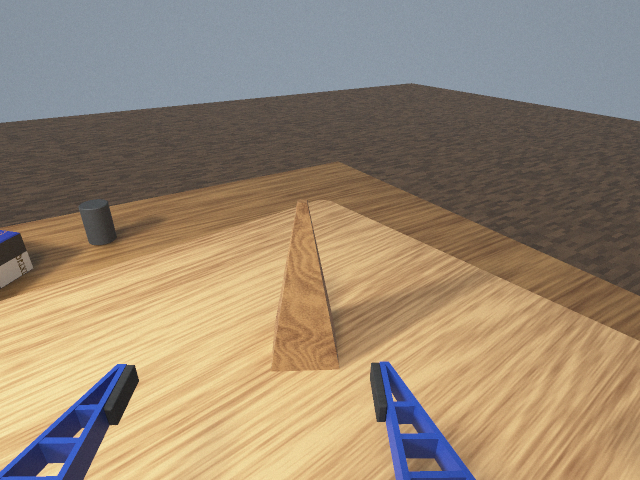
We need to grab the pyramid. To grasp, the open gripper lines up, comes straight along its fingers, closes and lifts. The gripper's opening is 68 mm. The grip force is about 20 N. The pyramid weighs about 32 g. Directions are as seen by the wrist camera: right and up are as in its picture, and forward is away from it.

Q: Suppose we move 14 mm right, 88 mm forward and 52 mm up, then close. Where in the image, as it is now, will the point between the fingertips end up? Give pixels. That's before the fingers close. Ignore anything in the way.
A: [310, 212]

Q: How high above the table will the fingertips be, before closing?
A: 87 mm

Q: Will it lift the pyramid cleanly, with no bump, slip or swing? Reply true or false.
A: true
